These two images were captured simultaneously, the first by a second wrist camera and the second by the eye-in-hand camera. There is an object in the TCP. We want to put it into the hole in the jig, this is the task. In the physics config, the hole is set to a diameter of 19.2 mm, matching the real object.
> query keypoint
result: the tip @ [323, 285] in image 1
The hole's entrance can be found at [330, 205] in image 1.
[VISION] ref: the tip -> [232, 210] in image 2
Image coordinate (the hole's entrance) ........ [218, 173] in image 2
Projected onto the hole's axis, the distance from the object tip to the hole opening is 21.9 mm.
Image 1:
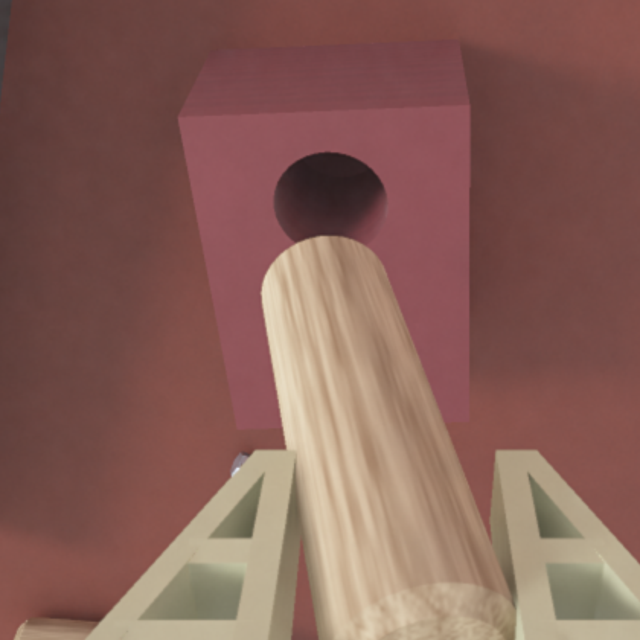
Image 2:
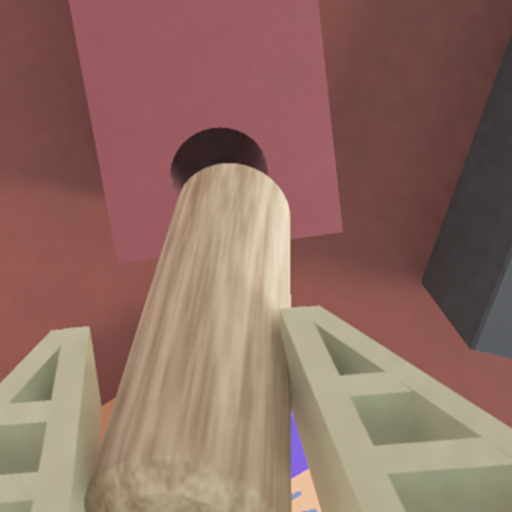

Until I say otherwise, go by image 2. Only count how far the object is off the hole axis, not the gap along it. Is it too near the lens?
Yes
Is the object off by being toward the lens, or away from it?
Toward the lens, 2 mm.
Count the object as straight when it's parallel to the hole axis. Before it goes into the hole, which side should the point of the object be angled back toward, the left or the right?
It should be angled back toward the left.
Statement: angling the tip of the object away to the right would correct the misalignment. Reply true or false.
false
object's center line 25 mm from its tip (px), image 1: [351, 385]
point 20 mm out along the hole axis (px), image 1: [323, 267]
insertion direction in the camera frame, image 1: [0.00, -0.59, 0.81]
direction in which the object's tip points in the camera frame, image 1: [-0.20, -0.57, 0.80]
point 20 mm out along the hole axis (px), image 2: [232, 216]
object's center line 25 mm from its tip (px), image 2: [220, 290]
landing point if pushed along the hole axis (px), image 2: [217, 163]
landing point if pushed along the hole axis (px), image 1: [331, 216]
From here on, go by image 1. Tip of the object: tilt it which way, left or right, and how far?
12° to the right
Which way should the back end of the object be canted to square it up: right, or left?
It should be canted left.
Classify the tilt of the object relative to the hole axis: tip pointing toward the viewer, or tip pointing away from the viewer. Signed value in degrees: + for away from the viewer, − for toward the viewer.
2
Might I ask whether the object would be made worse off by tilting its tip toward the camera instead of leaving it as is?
No
